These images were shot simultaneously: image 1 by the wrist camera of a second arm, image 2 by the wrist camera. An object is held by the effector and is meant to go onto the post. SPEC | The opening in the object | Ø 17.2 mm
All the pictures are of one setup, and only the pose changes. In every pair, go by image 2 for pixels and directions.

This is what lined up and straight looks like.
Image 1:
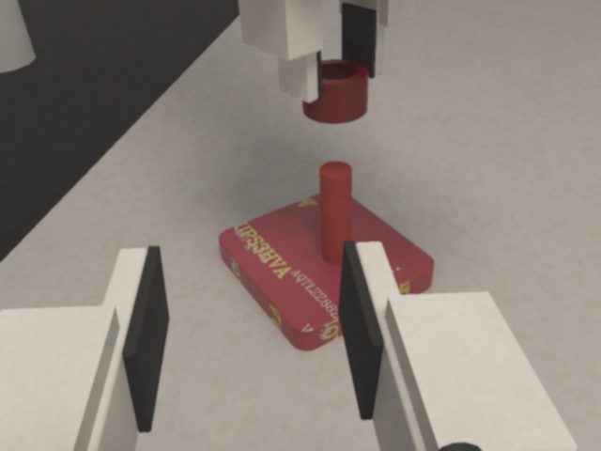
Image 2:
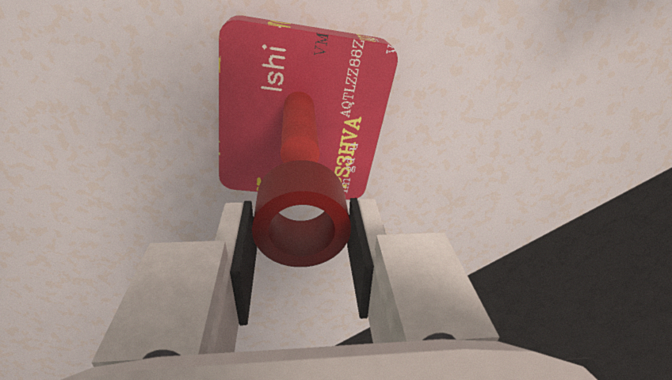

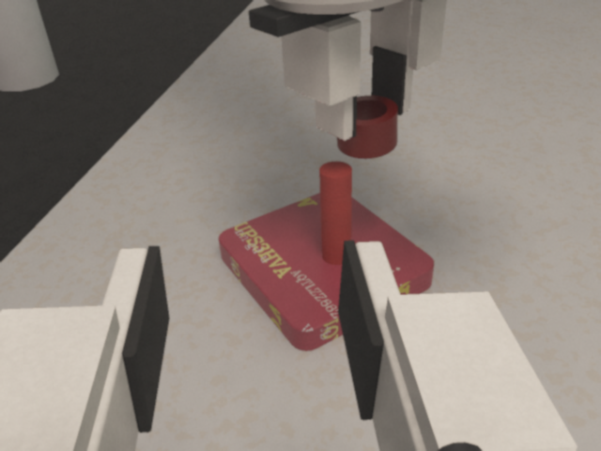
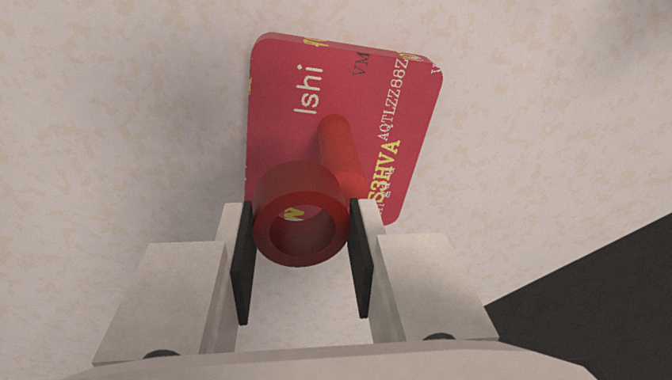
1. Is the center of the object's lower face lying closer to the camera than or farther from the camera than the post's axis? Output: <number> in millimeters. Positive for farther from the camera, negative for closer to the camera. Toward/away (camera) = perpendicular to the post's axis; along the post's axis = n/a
-4.8
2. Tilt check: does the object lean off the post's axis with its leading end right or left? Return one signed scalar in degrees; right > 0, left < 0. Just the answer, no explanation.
-4
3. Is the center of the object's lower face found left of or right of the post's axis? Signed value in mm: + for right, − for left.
-15.0
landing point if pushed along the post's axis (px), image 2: (297, 183)
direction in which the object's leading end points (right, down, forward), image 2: [-0.16, -0.54, 0.82]
